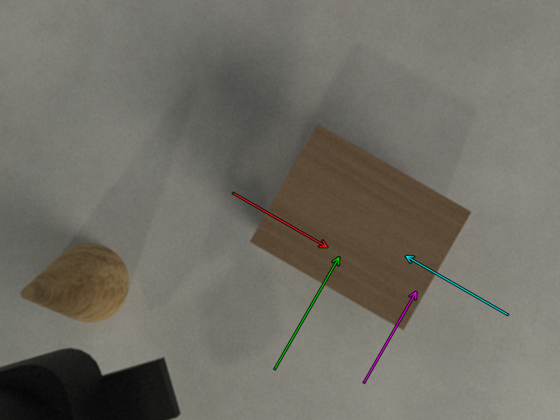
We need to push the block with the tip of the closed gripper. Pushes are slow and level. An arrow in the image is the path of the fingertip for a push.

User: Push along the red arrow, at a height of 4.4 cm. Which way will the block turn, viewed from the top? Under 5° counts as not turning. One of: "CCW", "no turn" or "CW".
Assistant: CCW
